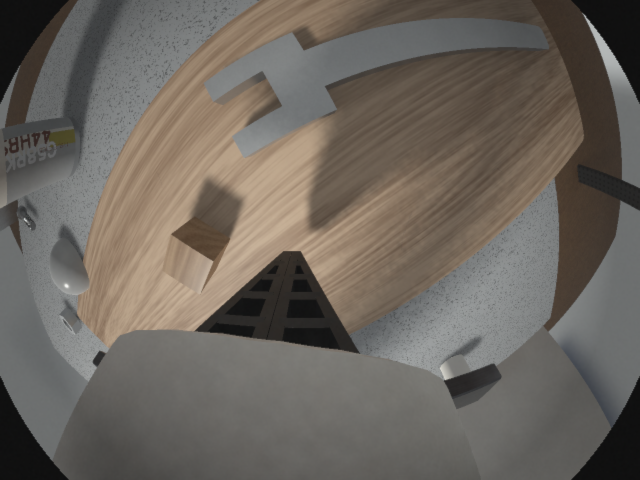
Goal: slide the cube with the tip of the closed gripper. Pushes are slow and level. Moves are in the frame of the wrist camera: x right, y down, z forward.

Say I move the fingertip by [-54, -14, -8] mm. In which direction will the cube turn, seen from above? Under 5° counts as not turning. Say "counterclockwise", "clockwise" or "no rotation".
counterclockwise
